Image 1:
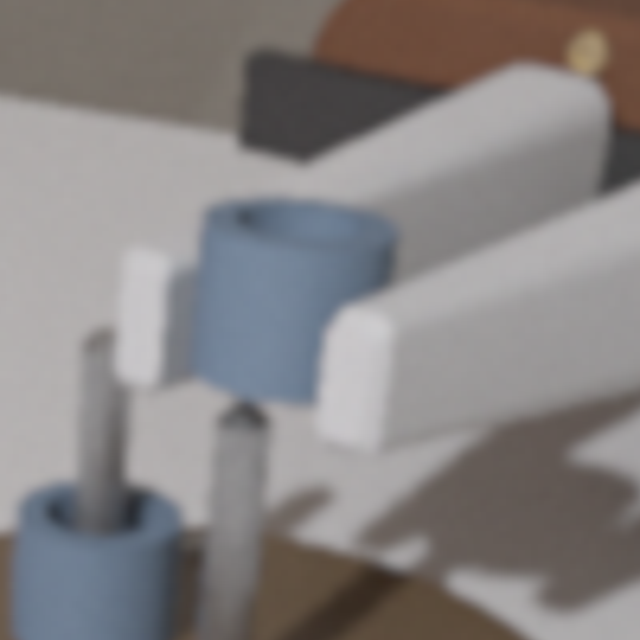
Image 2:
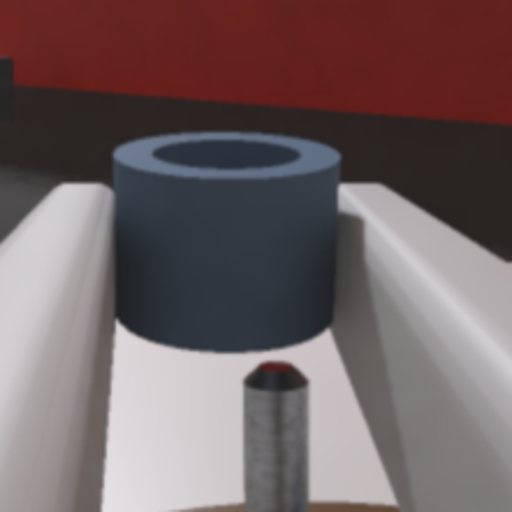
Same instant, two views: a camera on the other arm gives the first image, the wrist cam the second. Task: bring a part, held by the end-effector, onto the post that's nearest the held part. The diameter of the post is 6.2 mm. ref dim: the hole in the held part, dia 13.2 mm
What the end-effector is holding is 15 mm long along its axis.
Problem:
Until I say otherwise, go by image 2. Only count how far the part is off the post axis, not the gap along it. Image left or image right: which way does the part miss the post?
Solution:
Image left
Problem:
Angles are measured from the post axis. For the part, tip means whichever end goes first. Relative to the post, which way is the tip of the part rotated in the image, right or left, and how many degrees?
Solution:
Left, 2 degrees
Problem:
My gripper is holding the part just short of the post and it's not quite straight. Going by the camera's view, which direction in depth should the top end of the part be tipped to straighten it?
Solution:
Away from the camera
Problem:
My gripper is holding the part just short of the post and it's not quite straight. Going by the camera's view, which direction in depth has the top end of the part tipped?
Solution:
Toward the camera
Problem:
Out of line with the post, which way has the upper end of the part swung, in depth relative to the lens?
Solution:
Toward the lens
